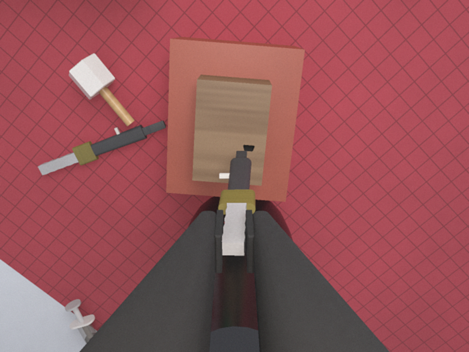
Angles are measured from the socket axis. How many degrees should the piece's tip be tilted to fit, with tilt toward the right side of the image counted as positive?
-2°
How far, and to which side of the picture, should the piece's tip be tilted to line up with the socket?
2° to the left
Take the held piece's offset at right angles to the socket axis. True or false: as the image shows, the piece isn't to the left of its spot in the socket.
False
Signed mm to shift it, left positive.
-3.3 mm
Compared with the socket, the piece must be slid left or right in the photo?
Right
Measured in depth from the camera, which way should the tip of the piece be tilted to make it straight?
Away from the camera
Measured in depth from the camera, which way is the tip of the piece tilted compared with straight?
Toward the camera
